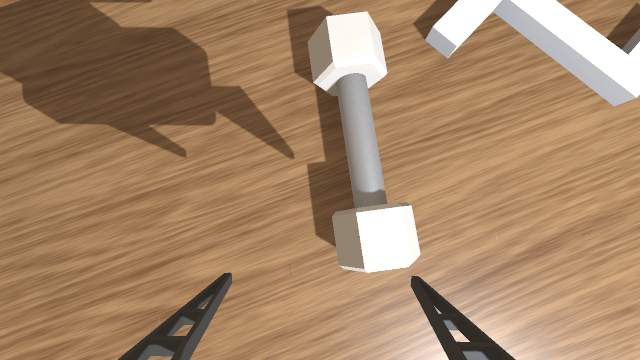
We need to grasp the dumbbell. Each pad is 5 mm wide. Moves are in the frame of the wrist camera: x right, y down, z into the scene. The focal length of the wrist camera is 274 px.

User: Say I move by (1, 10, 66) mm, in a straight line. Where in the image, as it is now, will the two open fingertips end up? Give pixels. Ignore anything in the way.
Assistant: (263, 257) and (380, 259)

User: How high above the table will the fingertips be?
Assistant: 32 mm

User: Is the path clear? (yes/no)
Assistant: no

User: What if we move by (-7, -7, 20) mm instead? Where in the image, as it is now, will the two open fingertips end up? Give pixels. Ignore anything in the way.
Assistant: (231, 250) and (385, 253)

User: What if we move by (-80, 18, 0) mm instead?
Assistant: (57, 316) and (234, 319)

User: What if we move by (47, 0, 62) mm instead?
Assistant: (329, 245) and (448, 247)

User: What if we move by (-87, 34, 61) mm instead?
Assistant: (132, 296) and (252, 298)

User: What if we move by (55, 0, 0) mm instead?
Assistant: (352, 277) and (532, 281)
